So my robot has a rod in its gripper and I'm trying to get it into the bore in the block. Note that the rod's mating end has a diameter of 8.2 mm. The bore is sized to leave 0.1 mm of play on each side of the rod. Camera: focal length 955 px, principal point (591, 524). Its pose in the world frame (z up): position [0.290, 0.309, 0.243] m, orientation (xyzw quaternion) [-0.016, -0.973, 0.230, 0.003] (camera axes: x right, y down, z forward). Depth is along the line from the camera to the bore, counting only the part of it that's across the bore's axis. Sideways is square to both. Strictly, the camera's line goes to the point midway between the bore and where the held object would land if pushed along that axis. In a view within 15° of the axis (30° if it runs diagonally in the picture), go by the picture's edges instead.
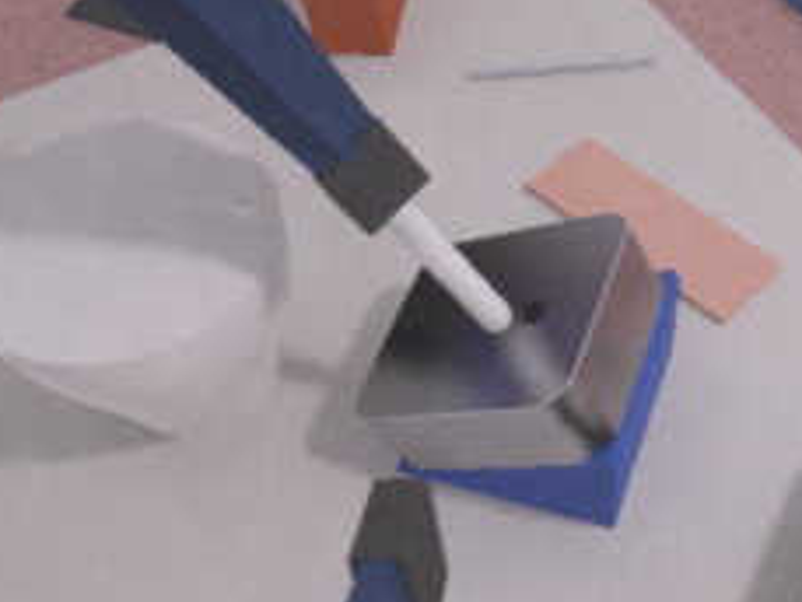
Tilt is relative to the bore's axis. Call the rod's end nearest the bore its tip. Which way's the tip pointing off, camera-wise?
Toward the camera.
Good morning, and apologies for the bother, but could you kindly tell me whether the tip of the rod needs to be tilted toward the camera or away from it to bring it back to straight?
Away
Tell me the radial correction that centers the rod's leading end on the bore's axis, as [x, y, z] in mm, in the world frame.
[-7.3, -2.0, 3.4]
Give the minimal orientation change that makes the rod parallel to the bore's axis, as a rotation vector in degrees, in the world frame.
[-8, -10, 2]
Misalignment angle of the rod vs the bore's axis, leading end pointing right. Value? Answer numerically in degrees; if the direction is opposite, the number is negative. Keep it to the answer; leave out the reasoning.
5
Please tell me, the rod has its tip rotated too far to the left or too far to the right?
Too far to the right.
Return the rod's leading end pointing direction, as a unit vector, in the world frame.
[-0.59, 0.28, -0.76]
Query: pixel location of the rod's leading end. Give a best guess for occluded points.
(505, 326)
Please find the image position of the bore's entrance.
(532, 312)
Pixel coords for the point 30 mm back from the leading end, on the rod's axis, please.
(425, 241)
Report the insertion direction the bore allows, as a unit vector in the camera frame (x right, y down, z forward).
[0.46, 0.52, 0.72]
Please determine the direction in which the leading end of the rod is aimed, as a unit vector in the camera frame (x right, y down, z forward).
[0.60, 0.57, 0.56]
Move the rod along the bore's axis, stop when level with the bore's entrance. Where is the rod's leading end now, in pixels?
(505, 327)
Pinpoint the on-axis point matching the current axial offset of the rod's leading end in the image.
(532, 311)
